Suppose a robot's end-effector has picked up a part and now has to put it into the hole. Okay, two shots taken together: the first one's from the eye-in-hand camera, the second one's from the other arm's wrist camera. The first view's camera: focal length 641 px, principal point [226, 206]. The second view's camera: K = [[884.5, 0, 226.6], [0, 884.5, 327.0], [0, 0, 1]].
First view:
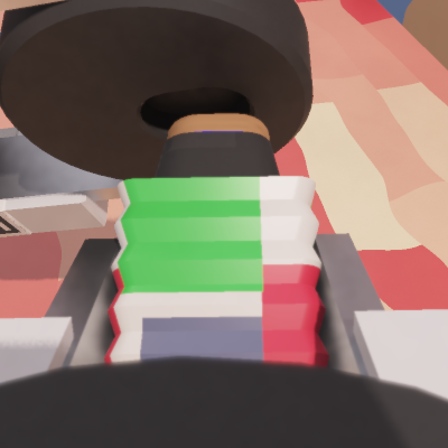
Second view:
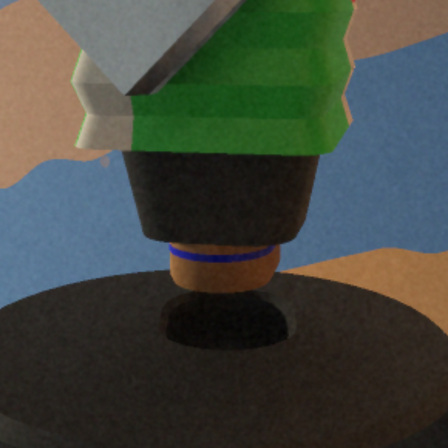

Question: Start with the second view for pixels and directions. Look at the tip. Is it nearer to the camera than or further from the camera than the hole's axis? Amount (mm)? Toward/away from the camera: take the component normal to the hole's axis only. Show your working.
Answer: The second view: tip at [227, 271], hole at [227, 316]
The first view: tip at [218, 132], hole at [195, 116]
Let g be the gap along the axis, d the offset away from the second view's camera, and s the offset to the right in the second view
s ≈ -0.1 mm
In the second view it looks 6.7 mm out along the axis: 0.94 g + 0.33 d = 6.7
In the first view it looks 5.1 mm across the axis (right is positive): 0.96 d + 0.28 s = 5.1
Solving: g = 5.3 mm, d = 5.3 mm
So: 5.3 mm further
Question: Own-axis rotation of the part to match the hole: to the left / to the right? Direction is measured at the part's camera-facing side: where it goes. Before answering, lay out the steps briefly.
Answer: Across its tip, its midline runs from [181, 268] to [273, 273]
Matched to the hole, that would run from [180, 271] to [274, 271]
So it's rolled about 12° to the left
So: Right
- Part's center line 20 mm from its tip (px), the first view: [218, 214]
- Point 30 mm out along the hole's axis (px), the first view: [193, 239]
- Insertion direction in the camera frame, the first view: [-0.01, -0.90, 0.44]
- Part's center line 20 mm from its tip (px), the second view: [226, 134]
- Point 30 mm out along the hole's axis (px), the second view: [227, 104]
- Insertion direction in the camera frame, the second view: [0.00, 0.94, 0.34]
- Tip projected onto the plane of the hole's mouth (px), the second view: [227, 304]
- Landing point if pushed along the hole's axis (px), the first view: [218, 112]
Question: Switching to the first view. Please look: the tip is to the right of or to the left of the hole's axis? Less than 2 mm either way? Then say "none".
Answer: Right
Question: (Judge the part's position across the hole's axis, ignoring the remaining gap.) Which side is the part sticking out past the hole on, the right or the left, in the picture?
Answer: right
